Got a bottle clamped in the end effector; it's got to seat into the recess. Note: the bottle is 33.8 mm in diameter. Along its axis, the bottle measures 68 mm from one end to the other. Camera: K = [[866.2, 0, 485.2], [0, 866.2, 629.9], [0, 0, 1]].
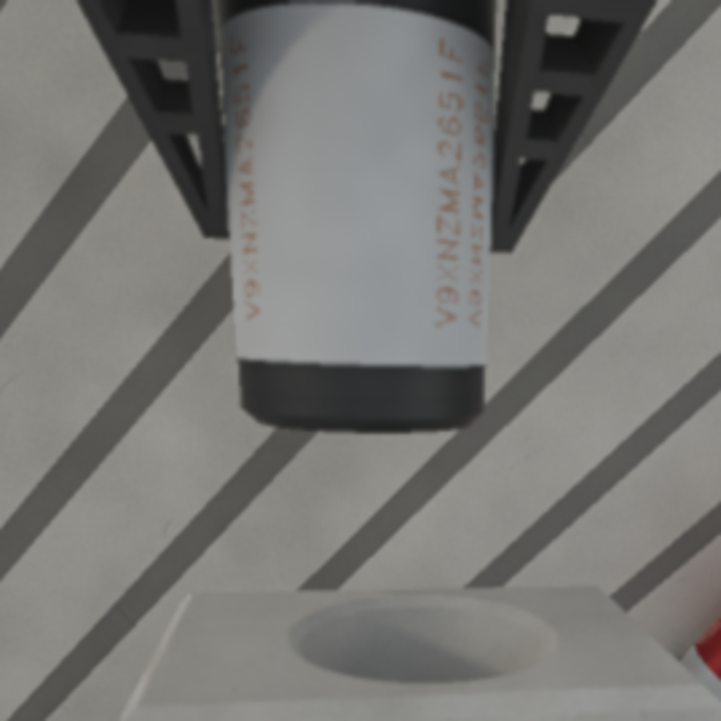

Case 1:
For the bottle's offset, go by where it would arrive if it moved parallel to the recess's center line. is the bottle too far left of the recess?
yes
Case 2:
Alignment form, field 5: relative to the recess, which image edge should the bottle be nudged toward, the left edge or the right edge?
Right edge
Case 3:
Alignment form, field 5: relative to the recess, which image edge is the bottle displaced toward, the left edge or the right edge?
Left edge
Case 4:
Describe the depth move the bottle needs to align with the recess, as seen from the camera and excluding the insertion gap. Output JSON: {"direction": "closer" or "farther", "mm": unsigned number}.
{"direction": "closer", "mm": 7.2}
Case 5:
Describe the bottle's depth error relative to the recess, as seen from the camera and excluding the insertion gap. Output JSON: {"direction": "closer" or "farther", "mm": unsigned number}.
{"direction": "farther", "mm": 7.2}
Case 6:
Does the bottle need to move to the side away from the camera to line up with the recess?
No
